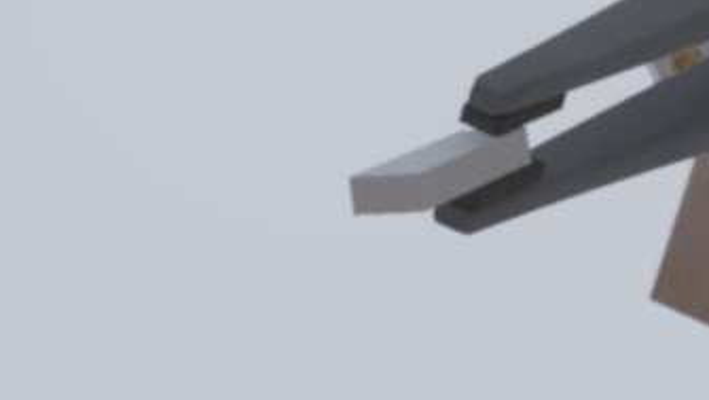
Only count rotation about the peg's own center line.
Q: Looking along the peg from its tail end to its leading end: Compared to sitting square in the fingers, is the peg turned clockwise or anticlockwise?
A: clockwise
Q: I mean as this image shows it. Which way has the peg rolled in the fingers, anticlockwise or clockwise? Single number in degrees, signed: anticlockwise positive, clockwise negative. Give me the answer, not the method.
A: 26
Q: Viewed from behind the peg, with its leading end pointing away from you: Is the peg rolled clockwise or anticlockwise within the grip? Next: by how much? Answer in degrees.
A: clockwise, 26°
